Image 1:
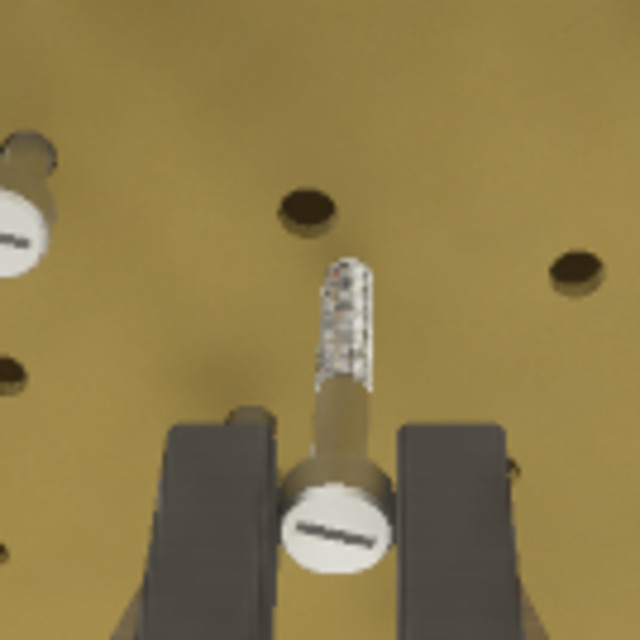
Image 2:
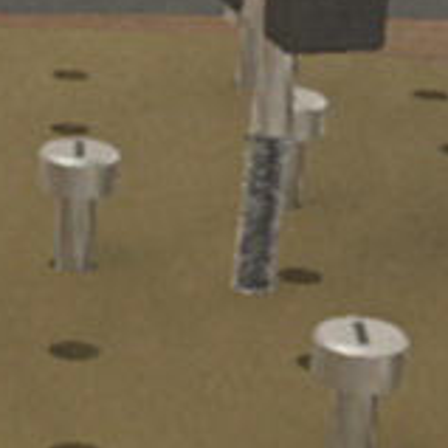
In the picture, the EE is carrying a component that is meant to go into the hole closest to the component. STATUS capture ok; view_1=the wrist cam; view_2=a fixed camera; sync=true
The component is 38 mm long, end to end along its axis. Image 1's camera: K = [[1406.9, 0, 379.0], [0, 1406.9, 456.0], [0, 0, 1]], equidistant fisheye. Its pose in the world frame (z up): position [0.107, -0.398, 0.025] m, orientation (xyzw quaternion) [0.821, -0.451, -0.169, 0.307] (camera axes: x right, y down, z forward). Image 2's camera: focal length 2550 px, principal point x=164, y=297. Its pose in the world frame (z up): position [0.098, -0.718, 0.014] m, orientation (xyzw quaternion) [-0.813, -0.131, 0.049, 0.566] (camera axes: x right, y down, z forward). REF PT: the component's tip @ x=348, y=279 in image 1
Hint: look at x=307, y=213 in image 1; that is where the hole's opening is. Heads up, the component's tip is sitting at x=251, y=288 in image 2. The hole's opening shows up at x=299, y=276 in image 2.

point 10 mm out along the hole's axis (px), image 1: x=302, y=269
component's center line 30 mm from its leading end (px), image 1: x=338, y=469
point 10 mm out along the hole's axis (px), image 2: x=306, y=198
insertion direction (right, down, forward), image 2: [-0.07, 0.93, 0.36]
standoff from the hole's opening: 0 mm
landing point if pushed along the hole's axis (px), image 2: x=251, y=290
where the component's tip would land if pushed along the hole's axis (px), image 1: x=348, y=277

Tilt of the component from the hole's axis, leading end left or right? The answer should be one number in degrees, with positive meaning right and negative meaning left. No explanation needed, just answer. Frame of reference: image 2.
-2

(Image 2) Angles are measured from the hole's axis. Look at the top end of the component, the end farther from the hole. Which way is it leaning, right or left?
Right

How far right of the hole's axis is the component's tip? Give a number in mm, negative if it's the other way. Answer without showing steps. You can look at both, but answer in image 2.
-6

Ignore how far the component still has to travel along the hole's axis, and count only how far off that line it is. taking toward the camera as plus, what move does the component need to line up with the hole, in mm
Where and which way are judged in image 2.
-6 mm

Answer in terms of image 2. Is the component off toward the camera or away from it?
toward

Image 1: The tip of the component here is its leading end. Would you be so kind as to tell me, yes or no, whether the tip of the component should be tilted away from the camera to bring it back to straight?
No

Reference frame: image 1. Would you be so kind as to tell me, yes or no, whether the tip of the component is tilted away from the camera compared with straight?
Yes
